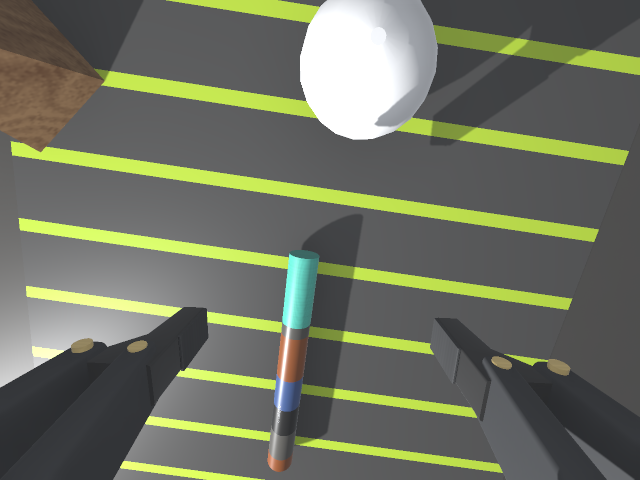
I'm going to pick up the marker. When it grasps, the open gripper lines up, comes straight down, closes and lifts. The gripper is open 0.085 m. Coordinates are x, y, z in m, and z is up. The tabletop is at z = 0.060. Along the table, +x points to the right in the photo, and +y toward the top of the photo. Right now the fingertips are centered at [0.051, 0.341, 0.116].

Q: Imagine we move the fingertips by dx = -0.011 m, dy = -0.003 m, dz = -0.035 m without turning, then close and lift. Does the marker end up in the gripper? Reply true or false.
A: false

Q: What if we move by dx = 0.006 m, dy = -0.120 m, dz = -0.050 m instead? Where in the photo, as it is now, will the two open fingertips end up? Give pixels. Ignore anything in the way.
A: [265, 448] and [394, 454]

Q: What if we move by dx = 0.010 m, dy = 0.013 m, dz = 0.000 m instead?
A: [230, 292] and [461, 301]
